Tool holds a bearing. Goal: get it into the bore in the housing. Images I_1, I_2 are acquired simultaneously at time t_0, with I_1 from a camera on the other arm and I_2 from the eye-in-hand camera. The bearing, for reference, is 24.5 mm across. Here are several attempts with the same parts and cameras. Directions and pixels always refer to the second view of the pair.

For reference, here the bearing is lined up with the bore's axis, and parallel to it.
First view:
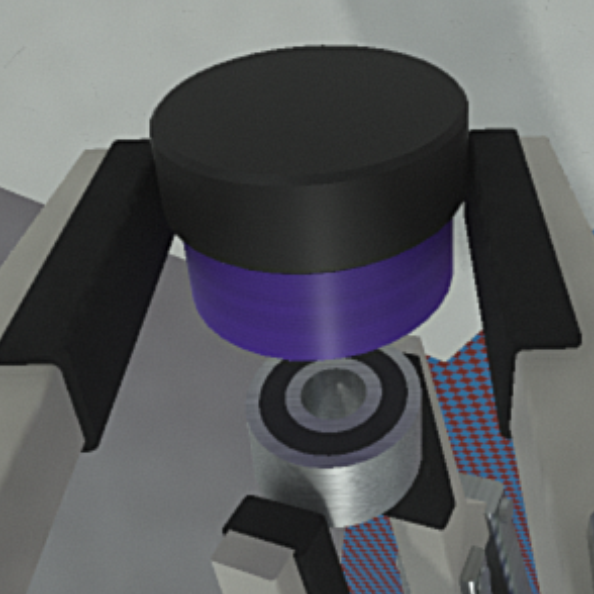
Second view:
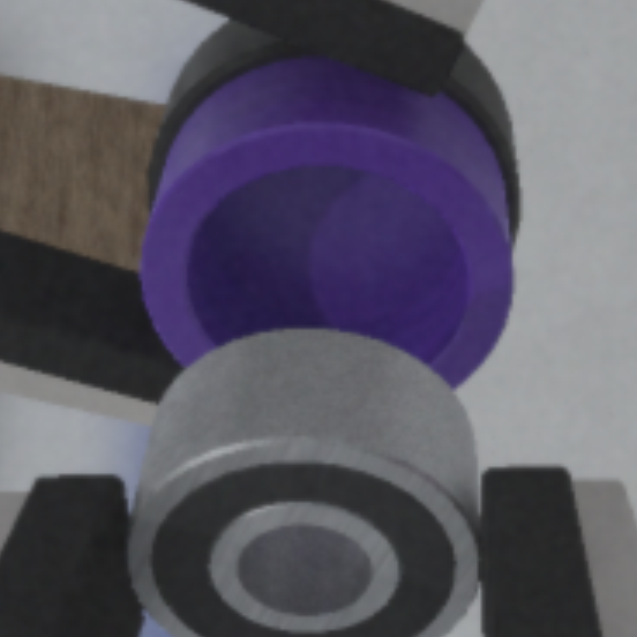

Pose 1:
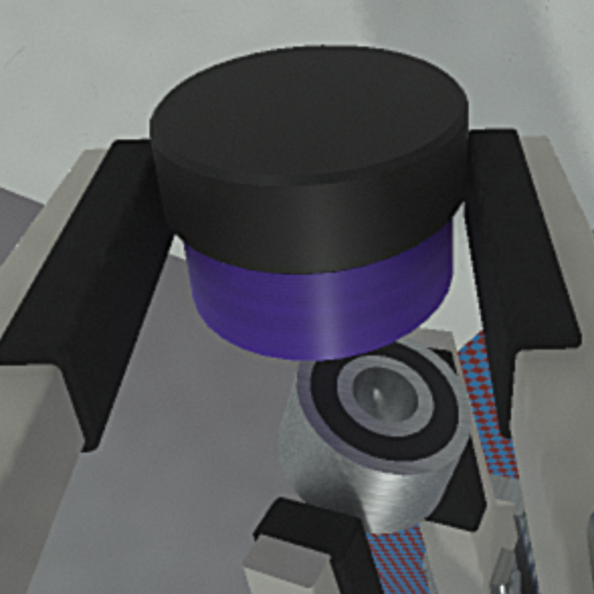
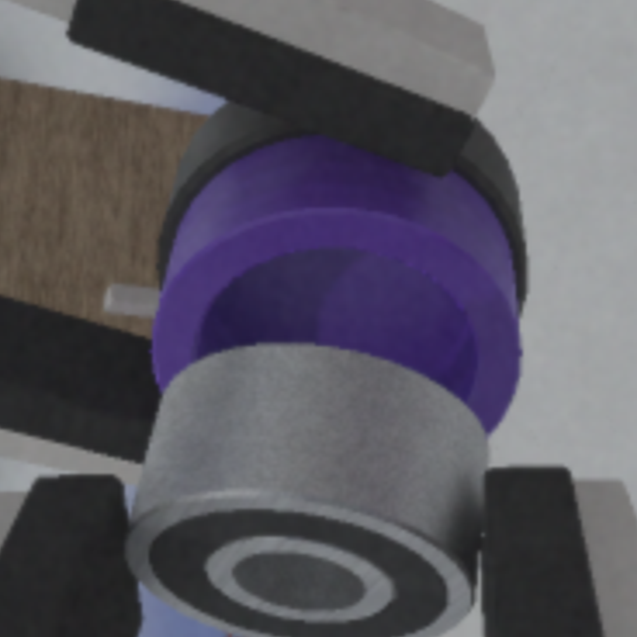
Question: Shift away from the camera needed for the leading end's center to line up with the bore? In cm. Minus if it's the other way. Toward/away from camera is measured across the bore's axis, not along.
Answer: +0.80

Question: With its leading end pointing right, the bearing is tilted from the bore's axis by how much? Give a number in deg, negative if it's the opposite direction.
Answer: +5

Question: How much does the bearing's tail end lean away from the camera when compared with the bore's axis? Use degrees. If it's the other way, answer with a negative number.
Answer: +17

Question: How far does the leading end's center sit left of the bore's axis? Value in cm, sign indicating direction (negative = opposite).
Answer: +0.06

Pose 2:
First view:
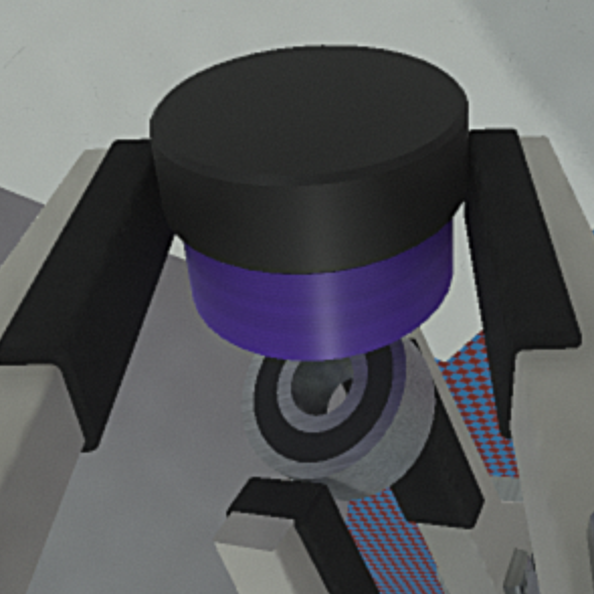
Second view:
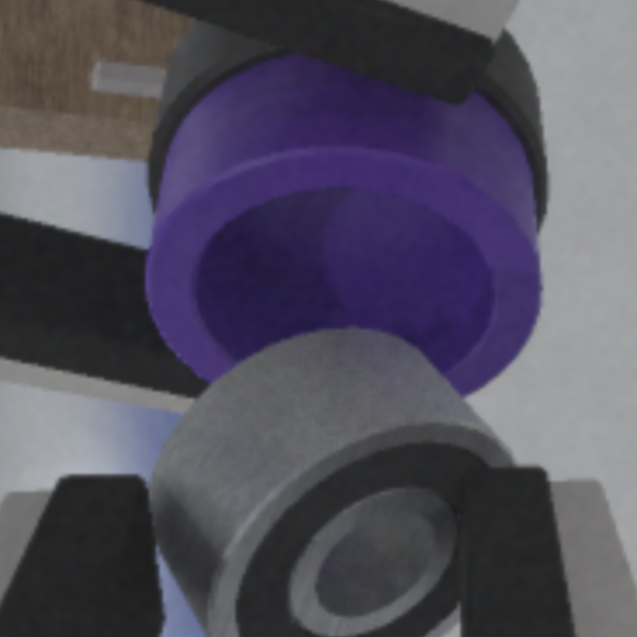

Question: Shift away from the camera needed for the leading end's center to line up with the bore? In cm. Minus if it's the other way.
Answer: -0.04

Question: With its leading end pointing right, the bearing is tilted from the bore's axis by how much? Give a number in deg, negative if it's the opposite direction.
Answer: -28

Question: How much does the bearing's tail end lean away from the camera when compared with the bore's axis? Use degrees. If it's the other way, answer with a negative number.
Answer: -14

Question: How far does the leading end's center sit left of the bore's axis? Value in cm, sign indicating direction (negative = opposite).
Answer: +0.25

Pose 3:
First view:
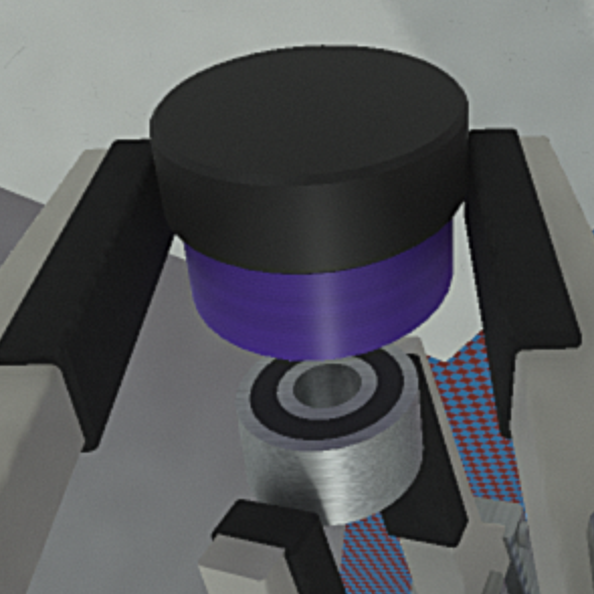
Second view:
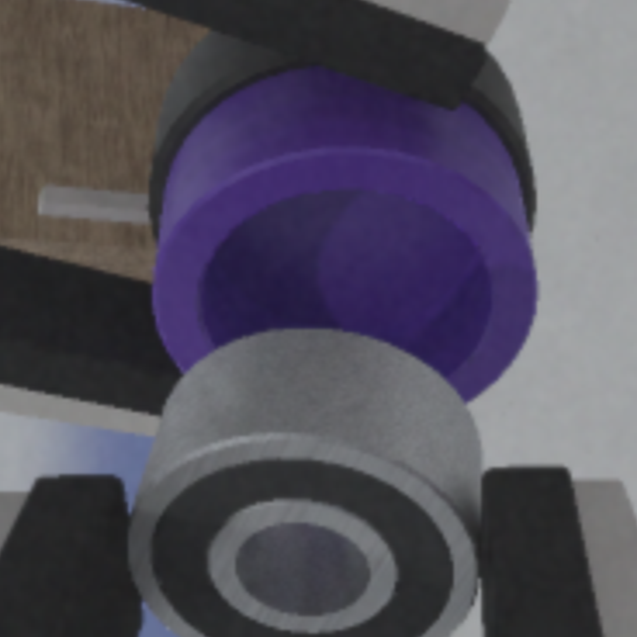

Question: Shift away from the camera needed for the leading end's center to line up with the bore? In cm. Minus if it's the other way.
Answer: +0.05

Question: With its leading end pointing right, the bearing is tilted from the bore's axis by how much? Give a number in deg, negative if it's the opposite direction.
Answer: +7

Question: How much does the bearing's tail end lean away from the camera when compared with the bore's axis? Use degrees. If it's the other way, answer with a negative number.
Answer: -6

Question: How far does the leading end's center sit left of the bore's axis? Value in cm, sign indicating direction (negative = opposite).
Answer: +0.24

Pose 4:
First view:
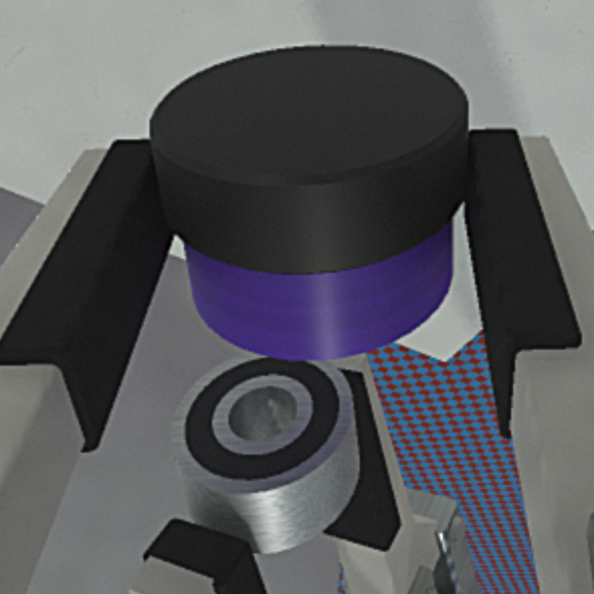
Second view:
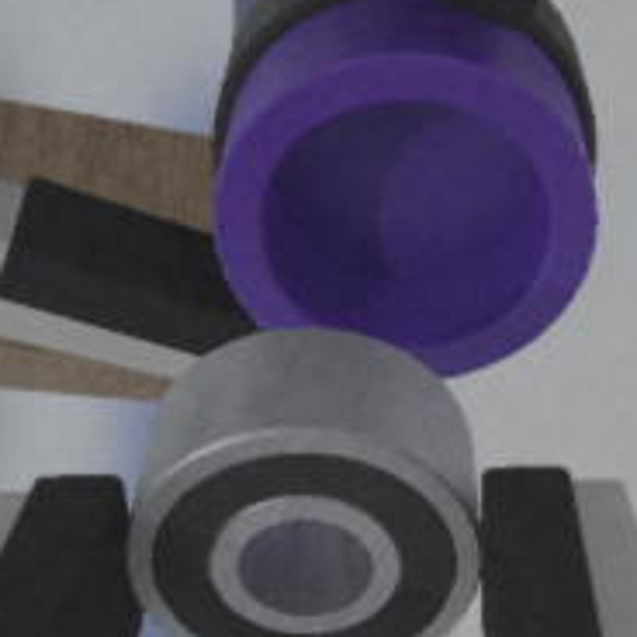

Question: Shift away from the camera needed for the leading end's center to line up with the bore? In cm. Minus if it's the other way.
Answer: -0.73

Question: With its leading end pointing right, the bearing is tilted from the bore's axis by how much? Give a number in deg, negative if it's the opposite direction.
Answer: -1

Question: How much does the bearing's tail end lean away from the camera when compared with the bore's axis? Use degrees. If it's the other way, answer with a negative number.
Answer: -2

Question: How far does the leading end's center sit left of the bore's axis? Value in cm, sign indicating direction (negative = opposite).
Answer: +0.69
